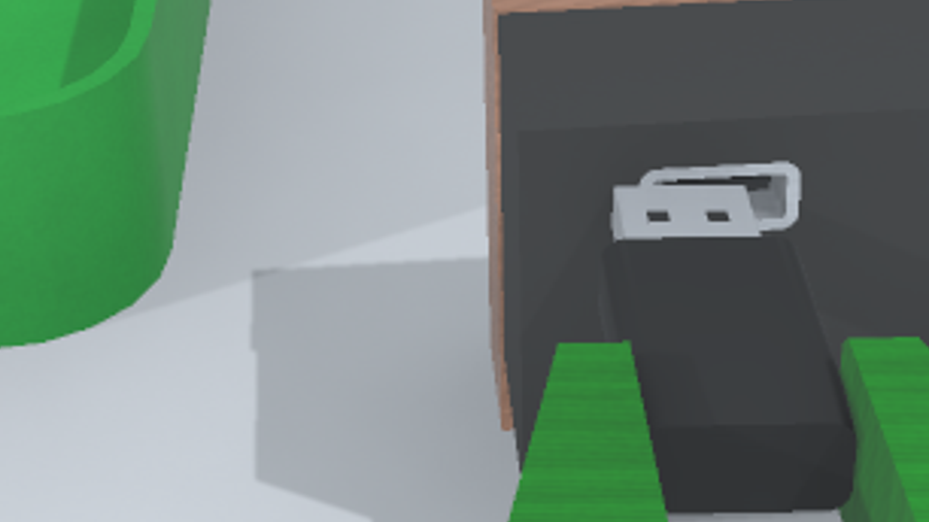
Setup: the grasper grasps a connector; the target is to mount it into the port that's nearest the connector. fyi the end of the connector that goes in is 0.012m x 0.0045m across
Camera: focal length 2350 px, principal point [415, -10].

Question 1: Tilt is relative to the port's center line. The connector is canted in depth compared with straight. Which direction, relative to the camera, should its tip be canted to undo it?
Toward the camera

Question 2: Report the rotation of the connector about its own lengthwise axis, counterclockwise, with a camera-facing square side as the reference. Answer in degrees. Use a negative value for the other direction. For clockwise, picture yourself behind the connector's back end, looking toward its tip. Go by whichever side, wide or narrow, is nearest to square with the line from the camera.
-16
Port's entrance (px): [719, 199]
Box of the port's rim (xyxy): [651, 173, 787, 225]
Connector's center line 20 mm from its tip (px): [710, 327]
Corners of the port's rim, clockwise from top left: [652, 180], [787, 173], [785, 217], [651, 225]
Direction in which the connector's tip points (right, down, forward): [-0.04, -0.43, 0.90]
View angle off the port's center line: 34°

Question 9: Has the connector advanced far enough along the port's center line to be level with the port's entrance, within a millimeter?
Yes
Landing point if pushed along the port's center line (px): [677, 203]
